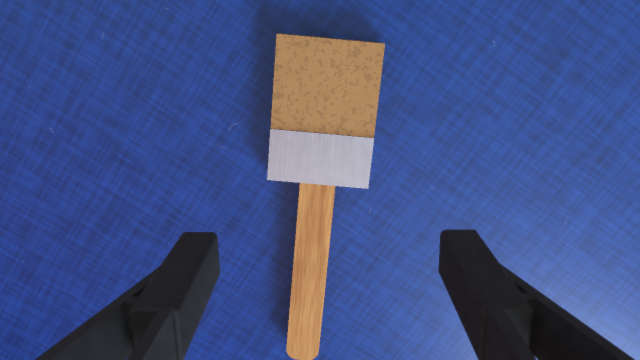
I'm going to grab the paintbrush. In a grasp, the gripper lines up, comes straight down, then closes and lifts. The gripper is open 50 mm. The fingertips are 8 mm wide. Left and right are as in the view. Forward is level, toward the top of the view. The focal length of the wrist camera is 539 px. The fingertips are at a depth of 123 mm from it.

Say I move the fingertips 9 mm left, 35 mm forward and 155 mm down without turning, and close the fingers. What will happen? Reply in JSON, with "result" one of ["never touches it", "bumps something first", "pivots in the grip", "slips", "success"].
{"result": "bumps something first"}

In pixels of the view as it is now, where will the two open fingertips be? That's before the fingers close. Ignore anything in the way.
[257, 56] and [360, 55]

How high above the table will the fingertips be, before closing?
4 mm

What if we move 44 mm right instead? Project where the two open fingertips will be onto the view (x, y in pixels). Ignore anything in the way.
[413, 254] and [635, 252]

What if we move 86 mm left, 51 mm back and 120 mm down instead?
[92, 248] and [198, 247]
